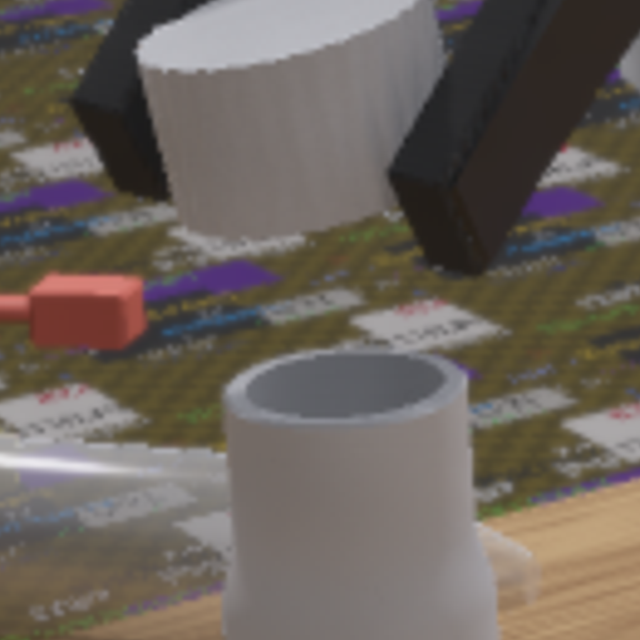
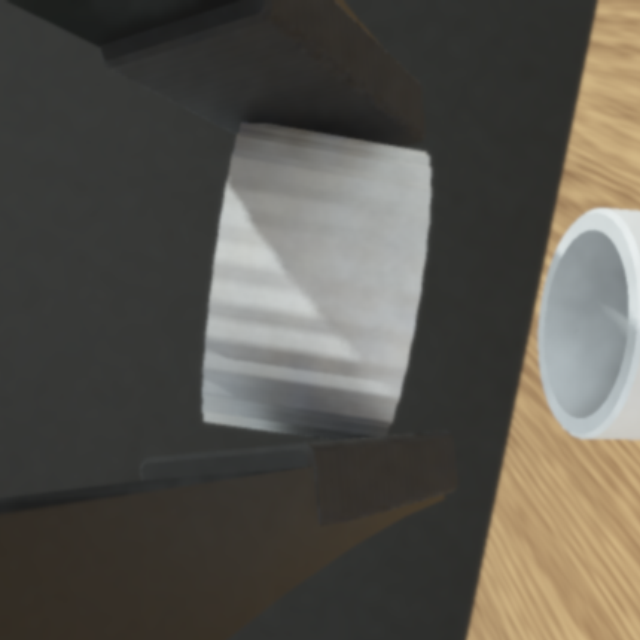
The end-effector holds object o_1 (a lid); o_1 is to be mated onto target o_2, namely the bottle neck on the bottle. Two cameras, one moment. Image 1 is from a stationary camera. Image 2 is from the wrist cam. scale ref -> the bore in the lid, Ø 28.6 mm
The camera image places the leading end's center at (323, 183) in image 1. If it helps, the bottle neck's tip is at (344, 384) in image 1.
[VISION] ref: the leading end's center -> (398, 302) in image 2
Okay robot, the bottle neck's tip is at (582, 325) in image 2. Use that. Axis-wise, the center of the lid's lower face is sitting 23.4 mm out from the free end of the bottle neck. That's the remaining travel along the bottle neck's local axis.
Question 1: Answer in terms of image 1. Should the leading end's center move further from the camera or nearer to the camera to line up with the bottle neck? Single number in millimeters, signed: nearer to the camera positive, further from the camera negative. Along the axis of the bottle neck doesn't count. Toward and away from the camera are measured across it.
1.3

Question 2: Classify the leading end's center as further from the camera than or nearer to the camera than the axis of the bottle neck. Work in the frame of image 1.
Further
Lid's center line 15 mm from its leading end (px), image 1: (292, 59)
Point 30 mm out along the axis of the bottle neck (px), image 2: (341, 314)
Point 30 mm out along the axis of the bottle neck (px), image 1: (328, 129)
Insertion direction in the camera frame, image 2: [0.97, 0.01, 0.22]
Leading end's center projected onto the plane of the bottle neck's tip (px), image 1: (336, 381)

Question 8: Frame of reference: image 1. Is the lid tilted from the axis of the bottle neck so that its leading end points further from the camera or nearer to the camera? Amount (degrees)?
1° further

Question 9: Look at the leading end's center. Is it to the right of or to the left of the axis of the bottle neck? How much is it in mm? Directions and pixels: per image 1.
1.0 mm left

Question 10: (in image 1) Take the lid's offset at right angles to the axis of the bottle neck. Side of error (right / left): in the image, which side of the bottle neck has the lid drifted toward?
Left
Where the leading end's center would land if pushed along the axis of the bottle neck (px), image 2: (584, 311)
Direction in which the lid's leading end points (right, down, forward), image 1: [0.22, 0.95, 0.21]

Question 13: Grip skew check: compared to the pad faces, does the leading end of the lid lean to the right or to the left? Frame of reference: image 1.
Right
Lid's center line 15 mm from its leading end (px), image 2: (270, 282)

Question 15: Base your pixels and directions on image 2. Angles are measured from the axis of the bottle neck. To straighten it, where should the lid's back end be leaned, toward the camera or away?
It should be leaned toward the camera.
